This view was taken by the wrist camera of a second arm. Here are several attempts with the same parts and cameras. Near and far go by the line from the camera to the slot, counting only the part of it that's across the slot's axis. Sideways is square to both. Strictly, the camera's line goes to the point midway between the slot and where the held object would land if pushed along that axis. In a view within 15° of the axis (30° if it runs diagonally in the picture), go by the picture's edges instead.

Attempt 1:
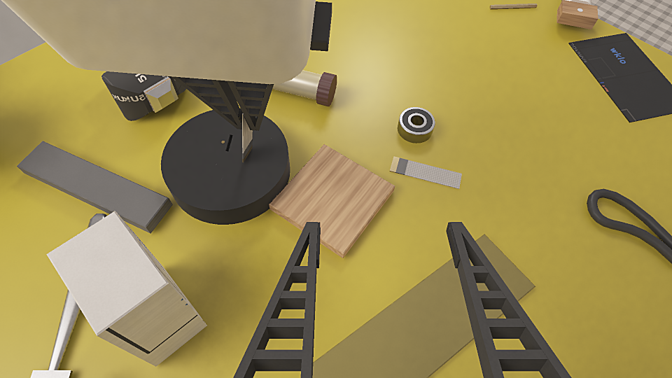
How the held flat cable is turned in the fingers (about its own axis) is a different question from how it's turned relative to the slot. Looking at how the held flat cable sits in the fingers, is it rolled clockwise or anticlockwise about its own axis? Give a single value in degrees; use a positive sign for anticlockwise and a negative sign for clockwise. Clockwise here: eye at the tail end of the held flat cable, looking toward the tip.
-16
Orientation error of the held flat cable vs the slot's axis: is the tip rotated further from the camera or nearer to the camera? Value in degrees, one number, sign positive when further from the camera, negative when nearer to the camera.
4
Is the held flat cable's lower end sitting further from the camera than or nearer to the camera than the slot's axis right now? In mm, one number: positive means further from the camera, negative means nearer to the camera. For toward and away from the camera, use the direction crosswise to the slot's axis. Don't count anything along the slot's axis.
-13.2
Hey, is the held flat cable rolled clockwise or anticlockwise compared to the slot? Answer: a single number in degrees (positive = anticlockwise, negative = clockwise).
-16
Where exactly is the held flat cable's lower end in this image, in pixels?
[247, 155]
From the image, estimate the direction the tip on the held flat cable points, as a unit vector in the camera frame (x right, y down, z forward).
[-0.18, 0.49, 0.85]

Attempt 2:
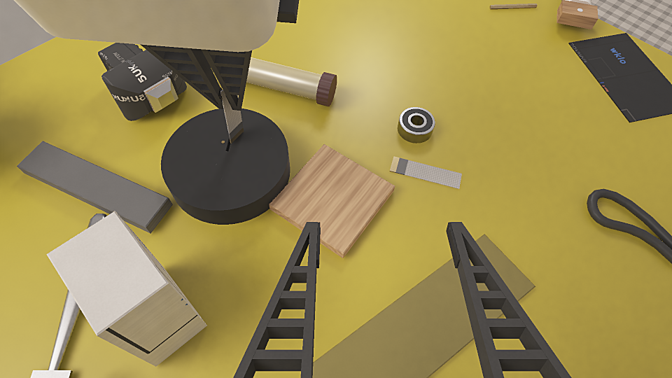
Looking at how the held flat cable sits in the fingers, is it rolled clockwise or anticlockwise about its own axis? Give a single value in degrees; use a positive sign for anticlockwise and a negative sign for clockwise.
-28
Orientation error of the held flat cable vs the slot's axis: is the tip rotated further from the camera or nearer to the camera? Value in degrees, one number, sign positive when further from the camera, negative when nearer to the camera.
2
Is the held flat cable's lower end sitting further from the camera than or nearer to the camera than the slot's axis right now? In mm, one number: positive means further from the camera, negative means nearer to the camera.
2.5
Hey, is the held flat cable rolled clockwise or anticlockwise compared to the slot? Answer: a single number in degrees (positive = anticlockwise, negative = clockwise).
-28
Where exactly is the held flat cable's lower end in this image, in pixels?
[237, 137]
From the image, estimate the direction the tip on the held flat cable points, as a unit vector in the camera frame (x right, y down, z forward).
[-0.09, 0.51, 0.86]

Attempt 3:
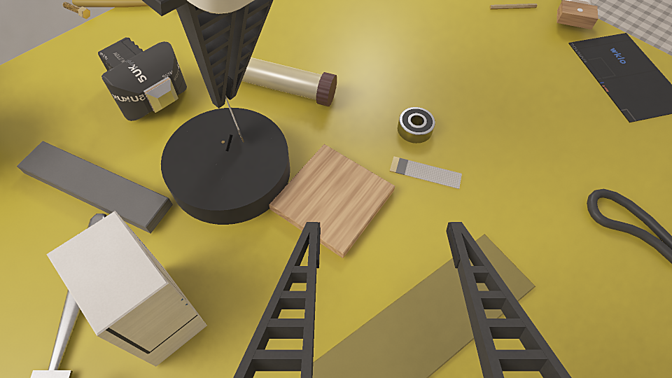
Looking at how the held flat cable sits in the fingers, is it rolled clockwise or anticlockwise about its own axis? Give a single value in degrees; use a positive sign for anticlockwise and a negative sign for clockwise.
-31
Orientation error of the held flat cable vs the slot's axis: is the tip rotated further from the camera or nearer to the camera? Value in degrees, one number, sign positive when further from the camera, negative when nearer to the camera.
-14
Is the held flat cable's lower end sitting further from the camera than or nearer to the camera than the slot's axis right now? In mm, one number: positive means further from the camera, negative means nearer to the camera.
0.2
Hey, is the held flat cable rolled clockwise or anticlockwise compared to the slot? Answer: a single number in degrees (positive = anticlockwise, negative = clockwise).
29
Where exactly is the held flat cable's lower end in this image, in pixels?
[241, 136]
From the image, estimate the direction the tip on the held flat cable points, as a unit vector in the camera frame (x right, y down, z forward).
[0.14, 0.68, 0.72]

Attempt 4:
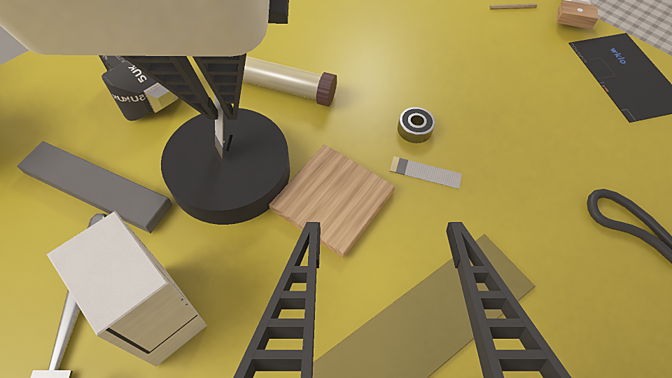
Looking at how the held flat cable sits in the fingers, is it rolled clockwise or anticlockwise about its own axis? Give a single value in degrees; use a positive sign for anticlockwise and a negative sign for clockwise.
30
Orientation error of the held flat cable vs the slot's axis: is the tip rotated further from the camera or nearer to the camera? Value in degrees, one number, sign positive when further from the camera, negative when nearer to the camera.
-5
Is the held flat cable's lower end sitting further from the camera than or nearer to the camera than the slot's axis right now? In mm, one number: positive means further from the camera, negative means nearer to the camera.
-7.2
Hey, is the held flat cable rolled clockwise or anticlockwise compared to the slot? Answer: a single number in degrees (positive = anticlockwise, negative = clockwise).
33
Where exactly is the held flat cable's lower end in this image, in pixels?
[219, 152]
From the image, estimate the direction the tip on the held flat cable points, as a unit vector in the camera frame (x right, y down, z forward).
[-0.19, 0.64, 0.75]

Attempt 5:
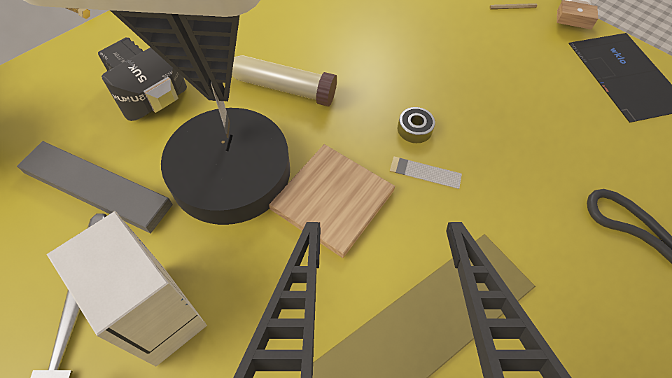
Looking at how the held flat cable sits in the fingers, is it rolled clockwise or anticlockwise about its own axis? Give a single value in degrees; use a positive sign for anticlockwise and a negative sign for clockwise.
6
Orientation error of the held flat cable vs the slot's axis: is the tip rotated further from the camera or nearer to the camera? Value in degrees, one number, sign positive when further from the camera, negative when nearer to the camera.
0
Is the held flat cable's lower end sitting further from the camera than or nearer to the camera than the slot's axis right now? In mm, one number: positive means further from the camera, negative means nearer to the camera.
3.6
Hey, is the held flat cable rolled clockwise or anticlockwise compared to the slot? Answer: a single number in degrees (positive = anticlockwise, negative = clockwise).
7
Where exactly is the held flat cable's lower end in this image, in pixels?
[228, 130]
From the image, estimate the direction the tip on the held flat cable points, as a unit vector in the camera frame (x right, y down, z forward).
[-0.02, 0.51, 0.86]
